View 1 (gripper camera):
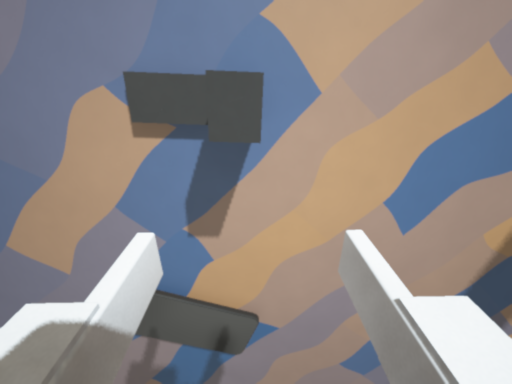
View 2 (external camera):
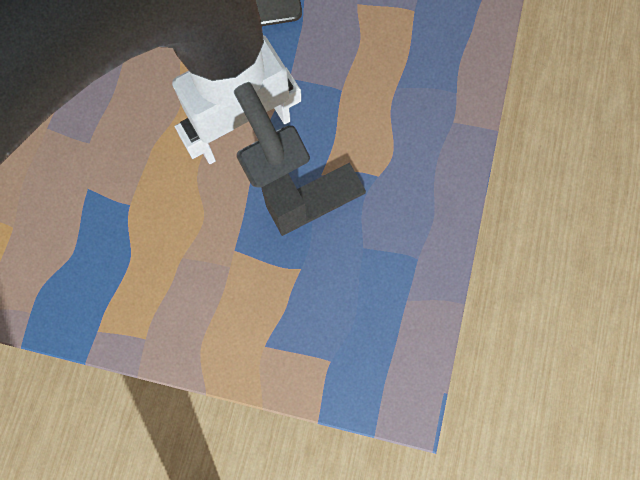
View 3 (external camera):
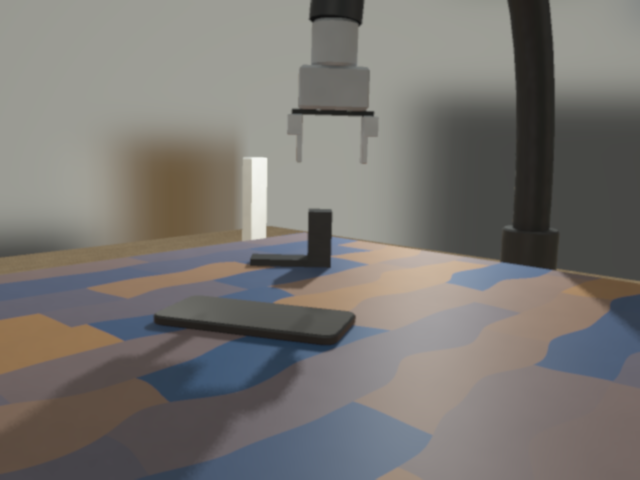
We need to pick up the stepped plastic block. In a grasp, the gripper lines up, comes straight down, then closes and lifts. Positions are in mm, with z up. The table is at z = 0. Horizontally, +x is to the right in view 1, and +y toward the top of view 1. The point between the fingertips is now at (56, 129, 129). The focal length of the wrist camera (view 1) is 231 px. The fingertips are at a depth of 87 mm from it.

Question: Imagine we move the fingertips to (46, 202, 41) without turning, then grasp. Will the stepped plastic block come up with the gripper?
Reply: No.
